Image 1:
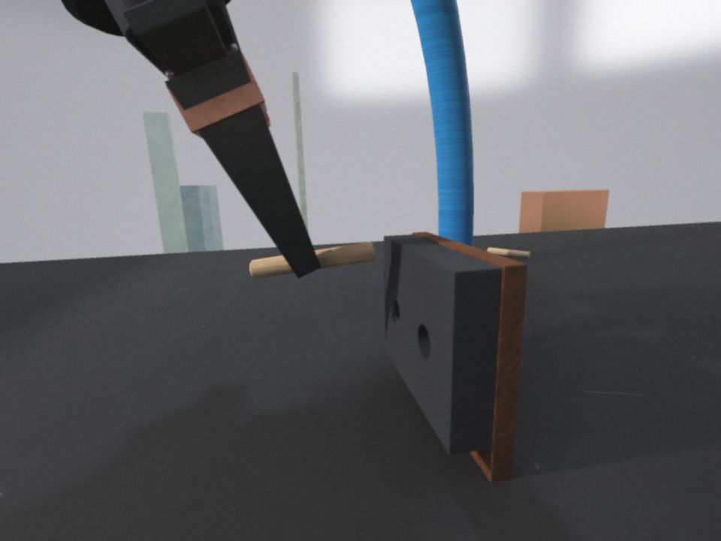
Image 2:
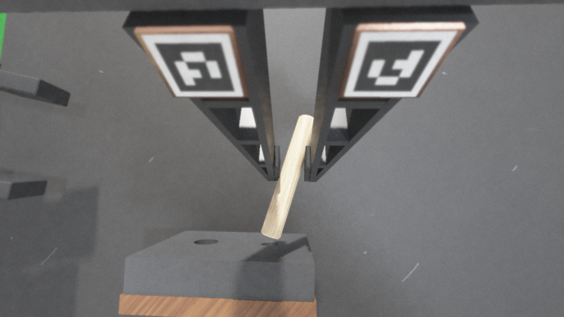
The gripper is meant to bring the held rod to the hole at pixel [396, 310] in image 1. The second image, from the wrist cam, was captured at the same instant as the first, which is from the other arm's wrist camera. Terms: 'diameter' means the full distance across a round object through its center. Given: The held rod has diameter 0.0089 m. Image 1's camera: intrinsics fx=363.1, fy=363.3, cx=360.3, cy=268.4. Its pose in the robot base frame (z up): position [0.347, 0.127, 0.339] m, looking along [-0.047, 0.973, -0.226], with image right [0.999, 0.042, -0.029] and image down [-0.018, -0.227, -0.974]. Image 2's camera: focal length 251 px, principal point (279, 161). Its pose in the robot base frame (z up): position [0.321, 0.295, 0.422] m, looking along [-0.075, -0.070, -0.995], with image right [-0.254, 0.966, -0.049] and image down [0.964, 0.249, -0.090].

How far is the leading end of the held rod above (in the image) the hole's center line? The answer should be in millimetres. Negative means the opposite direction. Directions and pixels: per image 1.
28.5

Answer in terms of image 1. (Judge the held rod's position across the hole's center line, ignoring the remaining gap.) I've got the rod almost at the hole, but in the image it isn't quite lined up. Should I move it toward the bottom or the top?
bottom

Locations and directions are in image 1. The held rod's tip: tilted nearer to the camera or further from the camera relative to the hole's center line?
Nearer

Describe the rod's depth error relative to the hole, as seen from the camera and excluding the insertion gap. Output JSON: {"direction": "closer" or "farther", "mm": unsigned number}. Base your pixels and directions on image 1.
{"direction": "closer", "mm": 5.4}

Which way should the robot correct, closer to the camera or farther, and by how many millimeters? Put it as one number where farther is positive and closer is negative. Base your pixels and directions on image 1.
+5.4 mm
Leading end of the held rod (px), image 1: (373, 251)
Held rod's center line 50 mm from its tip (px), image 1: (270, 266)
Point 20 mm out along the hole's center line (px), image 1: (355, 314)
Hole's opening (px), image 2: (269, 243)
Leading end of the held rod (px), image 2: (269, 236)
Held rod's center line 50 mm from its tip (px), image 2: (302, 134)
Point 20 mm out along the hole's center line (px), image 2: (270, 207)
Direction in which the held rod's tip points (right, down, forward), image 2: [-0.31, 0.93, -0.21]
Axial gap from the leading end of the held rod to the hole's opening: 9.9 mm
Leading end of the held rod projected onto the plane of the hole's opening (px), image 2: (269, 259)
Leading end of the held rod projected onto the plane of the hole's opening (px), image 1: (394, 249)
